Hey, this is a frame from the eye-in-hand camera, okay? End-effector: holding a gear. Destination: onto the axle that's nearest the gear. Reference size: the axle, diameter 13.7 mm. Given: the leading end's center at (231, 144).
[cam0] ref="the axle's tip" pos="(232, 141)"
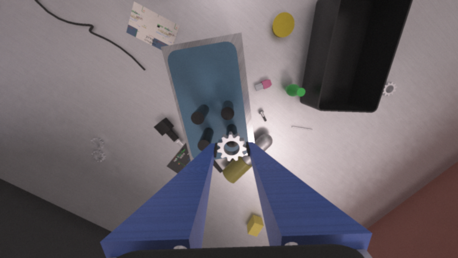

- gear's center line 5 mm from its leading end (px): (231, 146)
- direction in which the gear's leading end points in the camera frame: [0.01, -0.32, 0.95]
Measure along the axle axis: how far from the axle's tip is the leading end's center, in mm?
Can't tell exactly from this far: about 9 to 27 mm. A closer look would settle it.
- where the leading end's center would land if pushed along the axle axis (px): (231, 139)
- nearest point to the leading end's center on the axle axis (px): (232, 146)
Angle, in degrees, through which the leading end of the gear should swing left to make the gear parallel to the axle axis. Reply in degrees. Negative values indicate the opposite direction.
0
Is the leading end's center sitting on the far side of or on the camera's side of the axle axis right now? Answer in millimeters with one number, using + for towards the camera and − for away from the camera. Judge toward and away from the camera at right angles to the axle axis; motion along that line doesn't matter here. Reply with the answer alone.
2
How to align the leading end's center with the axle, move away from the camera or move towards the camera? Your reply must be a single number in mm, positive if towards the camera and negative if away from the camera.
-2
